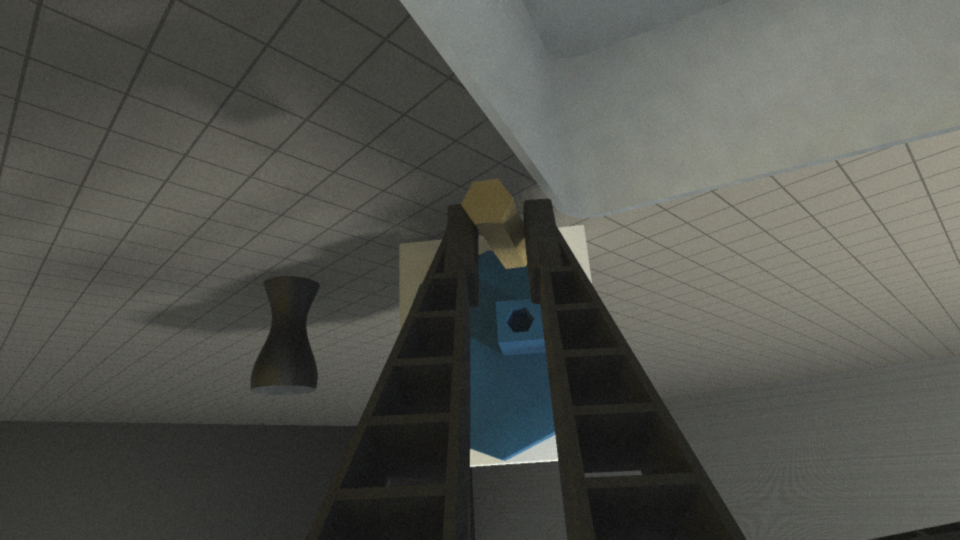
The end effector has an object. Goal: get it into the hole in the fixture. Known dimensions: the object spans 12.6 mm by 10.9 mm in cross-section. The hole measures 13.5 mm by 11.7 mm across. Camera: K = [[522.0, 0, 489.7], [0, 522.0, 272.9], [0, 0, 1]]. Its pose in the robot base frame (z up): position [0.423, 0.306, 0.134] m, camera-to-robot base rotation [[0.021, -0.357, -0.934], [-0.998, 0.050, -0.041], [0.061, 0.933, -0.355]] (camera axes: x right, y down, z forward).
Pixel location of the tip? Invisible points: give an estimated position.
[514, 251]
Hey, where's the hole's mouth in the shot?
[519, 319]
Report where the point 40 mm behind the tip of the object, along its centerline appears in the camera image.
[487, 203]
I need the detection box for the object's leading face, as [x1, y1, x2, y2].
[495, 233, 533, 268]
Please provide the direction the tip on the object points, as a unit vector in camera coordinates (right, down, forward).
[0.20, 0.25, 0.95]
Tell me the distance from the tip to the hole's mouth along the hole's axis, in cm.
8.49 cm
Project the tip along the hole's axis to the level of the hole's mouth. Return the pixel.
[526, 321]
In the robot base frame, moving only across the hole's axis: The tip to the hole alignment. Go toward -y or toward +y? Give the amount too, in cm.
+y, 0.29 cm
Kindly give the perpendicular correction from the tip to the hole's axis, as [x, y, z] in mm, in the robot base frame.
[-0.4, 2.9, -1.1]
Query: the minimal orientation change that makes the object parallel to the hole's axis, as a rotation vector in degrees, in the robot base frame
[-1, 5, -6]
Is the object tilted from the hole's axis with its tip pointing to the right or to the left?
Right
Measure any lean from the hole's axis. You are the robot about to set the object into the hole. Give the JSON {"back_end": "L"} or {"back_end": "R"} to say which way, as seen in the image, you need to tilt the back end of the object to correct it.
{"back_end": "R"}
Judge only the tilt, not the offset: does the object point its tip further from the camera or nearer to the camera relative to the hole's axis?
Further
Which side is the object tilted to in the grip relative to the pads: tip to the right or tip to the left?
Right
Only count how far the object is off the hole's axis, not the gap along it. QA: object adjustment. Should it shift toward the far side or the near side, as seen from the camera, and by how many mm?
Far side, 1.4 mm
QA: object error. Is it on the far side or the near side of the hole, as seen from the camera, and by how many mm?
Near side, 1.4 mm
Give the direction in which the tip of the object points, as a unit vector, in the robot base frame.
[-0.97, -0.23, -0.09]
